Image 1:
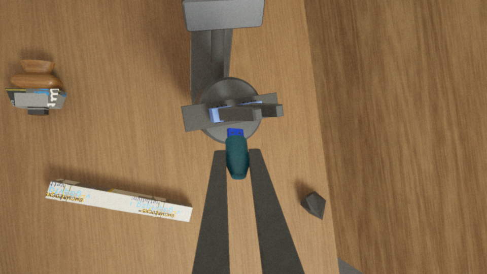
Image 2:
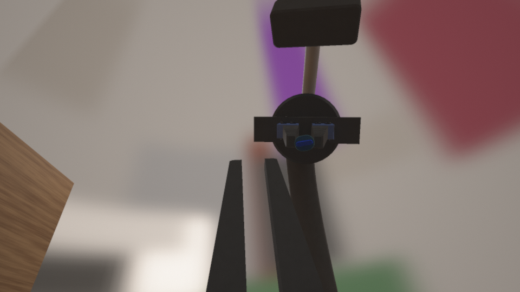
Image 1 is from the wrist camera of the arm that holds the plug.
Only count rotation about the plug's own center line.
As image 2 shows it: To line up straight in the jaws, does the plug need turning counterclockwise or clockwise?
Clockwise

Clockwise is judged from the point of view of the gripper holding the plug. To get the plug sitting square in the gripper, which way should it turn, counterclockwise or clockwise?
Counterclockwise

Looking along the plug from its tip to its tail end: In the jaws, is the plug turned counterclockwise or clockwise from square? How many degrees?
Counterclockwise, 11°

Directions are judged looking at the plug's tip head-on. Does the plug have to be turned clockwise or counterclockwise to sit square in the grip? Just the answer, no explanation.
Clockwise

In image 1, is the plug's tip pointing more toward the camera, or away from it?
Away
